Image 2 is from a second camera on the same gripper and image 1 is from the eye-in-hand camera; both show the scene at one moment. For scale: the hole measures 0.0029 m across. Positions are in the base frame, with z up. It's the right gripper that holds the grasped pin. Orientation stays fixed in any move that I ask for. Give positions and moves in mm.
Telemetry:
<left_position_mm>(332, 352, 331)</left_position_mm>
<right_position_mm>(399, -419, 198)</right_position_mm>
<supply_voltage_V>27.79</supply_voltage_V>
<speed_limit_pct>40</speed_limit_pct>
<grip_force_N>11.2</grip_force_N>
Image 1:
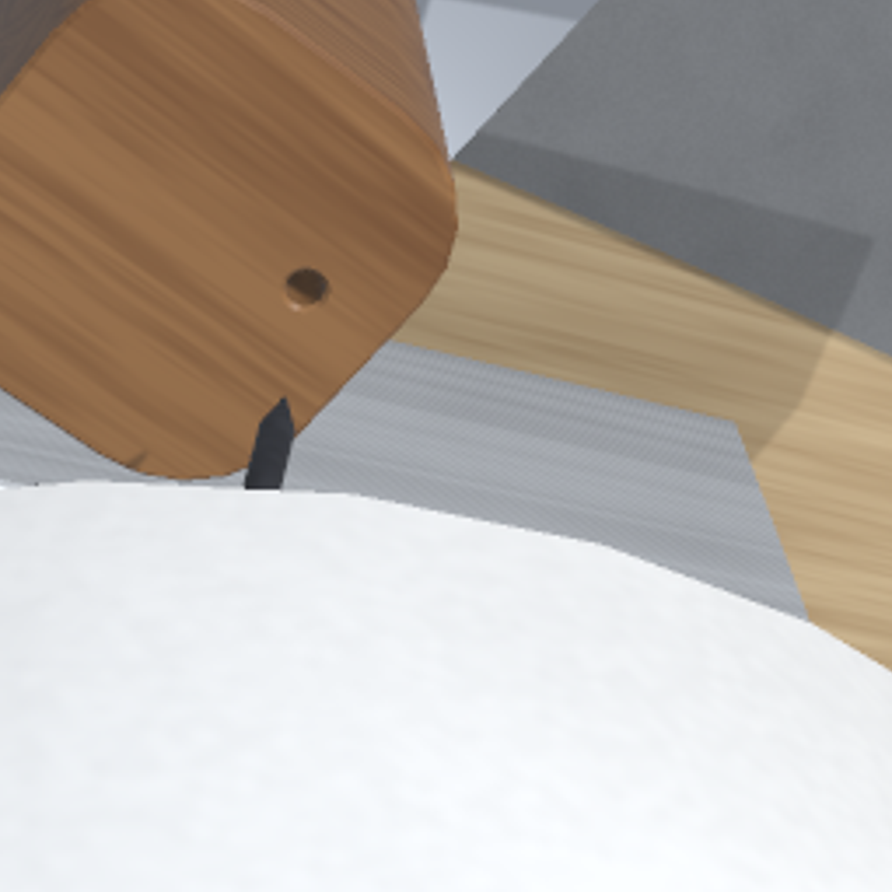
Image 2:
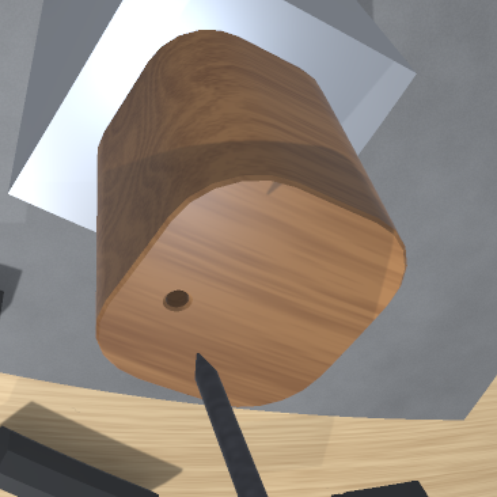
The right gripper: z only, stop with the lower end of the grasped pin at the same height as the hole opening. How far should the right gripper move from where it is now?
(0, 0, -12)
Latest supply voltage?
27.79 V
